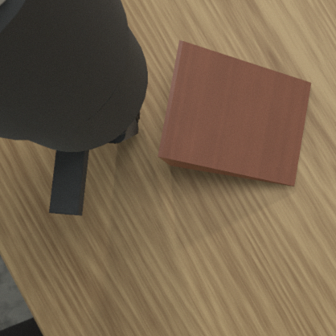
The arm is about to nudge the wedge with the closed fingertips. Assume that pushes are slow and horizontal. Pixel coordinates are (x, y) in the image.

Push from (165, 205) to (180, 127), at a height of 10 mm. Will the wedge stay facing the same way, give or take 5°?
No
